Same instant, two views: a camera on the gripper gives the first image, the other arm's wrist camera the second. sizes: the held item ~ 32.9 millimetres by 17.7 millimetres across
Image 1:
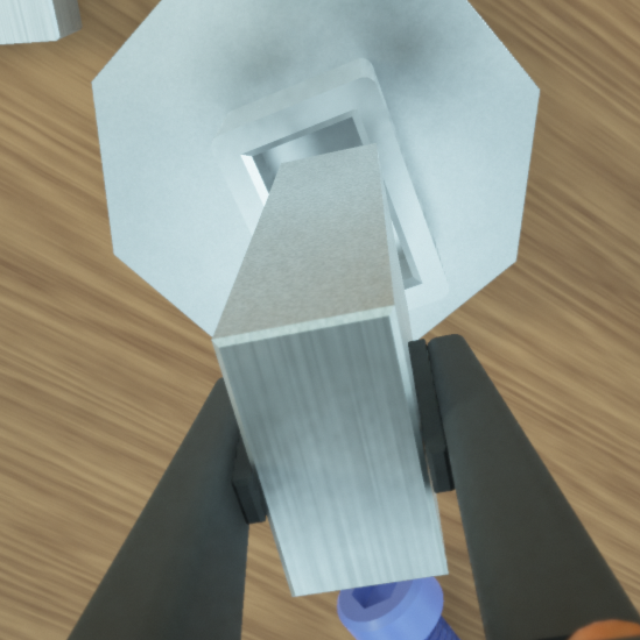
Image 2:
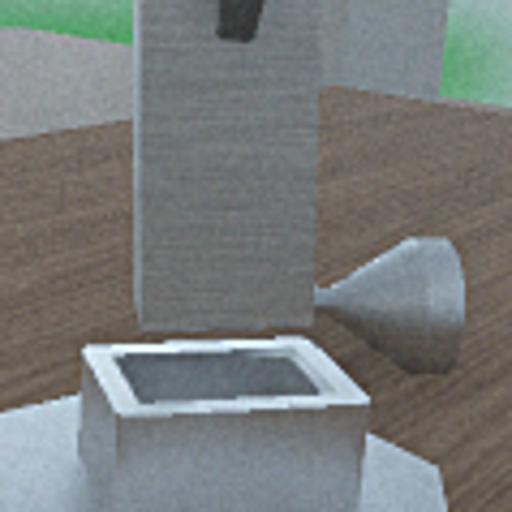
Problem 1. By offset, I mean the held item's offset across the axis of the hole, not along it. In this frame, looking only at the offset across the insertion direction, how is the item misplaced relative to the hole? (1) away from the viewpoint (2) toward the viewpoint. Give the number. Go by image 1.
2

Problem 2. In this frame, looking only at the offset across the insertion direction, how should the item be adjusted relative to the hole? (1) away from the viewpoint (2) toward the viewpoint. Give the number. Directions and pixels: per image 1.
1

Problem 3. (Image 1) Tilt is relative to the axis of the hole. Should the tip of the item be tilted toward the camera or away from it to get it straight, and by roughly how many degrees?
Toward the camera, 3°

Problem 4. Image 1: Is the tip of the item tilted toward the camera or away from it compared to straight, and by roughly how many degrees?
Away from the camera, 3°

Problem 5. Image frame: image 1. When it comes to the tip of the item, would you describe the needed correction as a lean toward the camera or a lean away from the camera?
Toward

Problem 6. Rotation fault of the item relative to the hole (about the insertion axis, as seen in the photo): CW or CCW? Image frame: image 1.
CW

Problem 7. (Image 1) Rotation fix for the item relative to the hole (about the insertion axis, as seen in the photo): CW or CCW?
CCW

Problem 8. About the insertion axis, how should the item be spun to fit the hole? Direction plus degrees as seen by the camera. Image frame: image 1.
CCW 9°

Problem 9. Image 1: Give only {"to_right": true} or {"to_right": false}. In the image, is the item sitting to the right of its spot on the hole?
{"to_right": true}

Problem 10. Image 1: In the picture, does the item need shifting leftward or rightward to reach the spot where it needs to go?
It needs shifting leftward.

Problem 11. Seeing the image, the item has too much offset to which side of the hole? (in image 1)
The right
